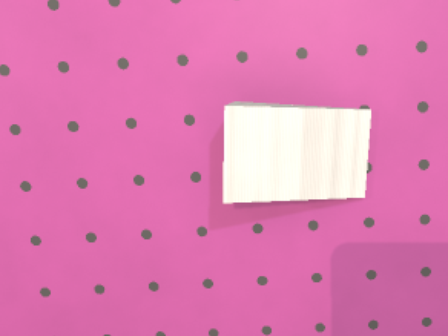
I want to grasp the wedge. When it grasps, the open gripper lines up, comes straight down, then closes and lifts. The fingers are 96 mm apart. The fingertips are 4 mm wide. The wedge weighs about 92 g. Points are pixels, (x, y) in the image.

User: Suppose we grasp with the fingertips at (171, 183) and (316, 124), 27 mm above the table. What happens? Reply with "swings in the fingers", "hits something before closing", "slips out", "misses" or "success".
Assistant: slips out
